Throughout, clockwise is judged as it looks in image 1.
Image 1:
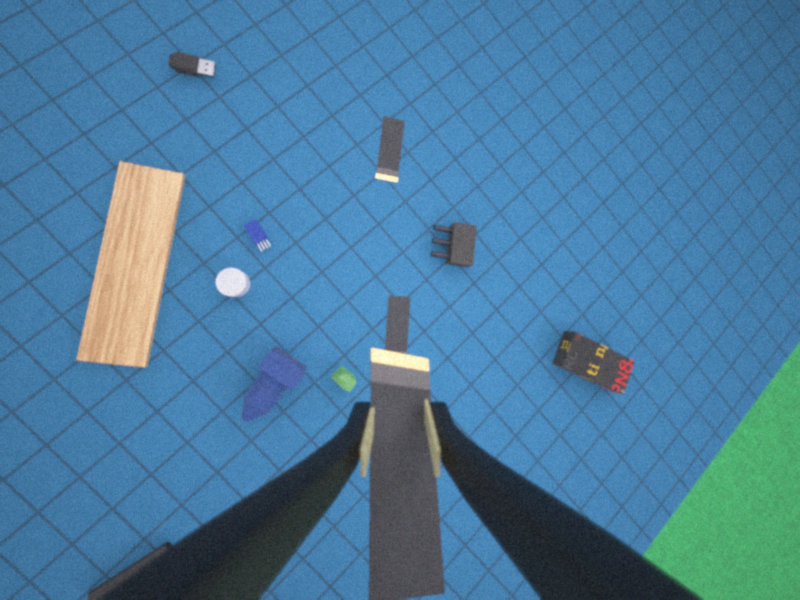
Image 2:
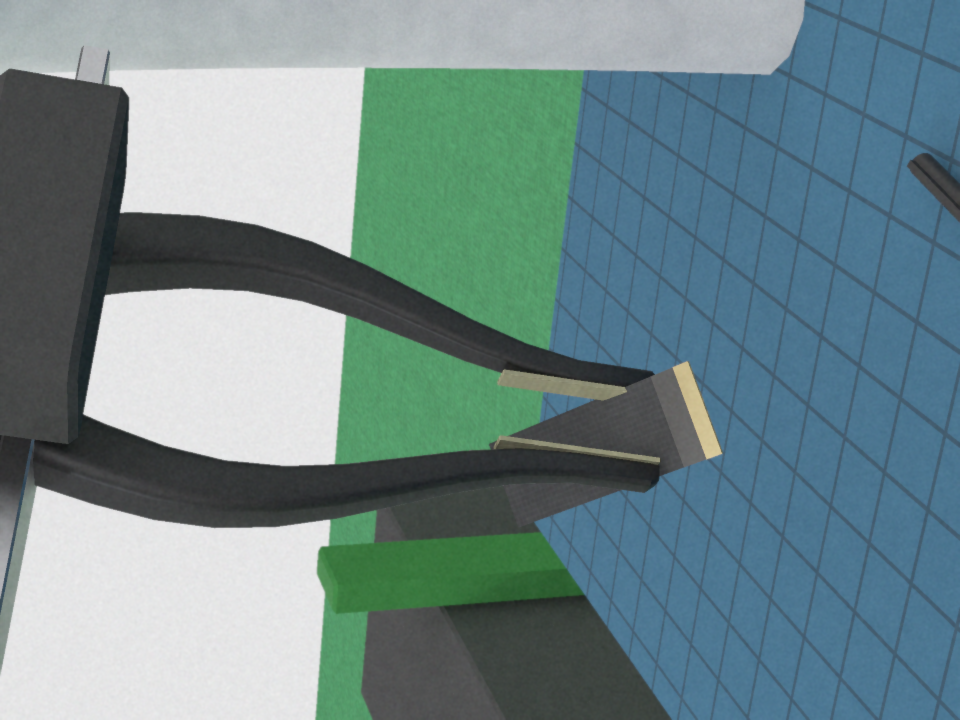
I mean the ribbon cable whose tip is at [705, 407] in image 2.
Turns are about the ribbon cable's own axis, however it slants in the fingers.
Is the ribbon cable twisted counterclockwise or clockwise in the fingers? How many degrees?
30° clockwise
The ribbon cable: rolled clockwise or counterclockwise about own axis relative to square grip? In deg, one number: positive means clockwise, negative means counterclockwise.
+30
